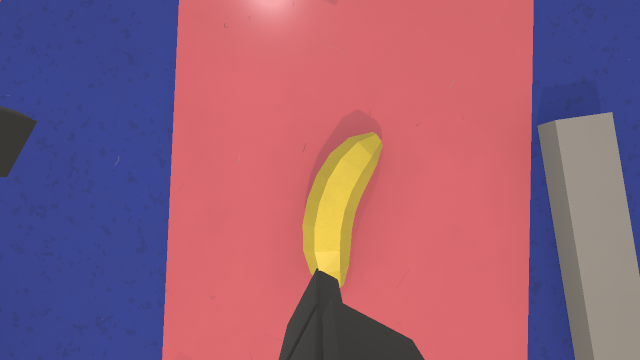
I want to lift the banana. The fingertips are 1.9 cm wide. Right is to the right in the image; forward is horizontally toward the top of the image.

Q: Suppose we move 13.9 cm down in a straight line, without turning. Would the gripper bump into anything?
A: Yes
